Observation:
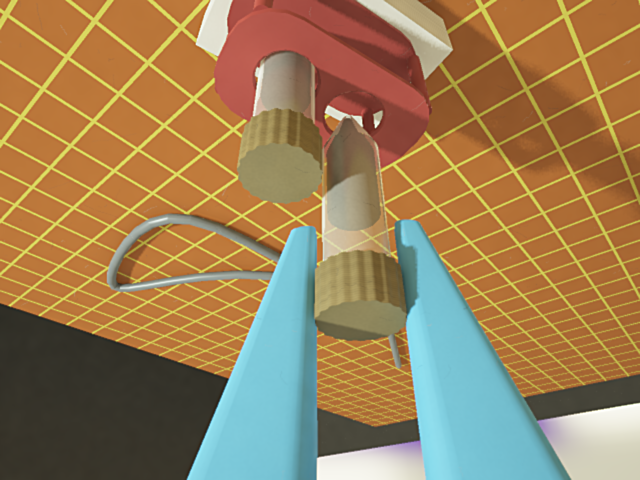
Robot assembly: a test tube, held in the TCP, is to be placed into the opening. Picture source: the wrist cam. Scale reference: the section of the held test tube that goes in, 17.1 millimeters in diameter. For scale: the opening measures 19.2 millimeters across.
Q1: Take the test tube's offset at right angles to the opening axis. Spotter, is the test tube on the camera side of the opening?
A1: Yes
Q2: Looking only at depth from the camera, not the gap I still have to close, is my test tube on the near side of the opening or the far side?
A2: It's on the near side.
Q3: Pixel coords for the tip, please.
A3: (348, 120)
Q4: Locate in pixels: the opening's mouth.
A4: (353, 118)
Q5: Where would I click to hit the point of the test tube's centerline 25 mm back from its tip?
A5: (351, 176)
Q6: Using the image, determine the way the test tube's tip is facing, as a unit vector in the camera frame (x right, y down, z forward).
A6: [0.00, -0.81, 0.59]
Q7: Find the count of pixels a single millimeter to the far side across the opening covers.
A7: 2.5
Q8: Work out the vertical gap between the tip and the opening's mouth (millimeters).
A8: 2.2 mm
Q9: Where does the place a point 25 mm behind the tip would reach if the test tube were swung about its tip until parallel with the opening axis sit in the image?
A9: (351, 176)
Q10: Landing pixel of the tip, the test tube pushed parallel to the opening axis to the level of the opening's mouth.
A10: (347, 116)
